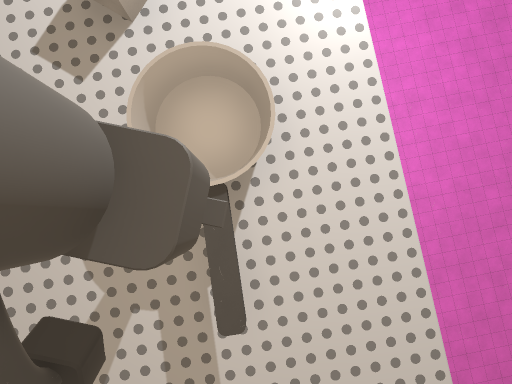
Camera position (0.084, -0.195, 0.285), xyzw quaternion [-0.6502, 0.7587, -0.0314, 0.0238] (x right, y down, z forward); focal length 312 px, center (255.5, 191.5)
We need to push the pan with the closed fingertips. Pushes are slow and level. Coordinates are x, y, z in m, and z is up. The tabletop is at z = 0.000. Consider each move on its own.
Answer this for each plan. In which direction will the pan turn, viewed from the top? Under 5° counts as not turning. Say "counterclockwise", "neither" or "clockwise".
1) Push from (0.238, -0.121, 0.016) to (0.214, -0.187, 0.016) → clockwise
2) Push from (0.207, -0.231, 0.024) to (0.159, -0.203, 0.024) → clockwise
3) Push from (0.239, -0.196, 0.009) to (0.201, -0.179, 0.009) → neither
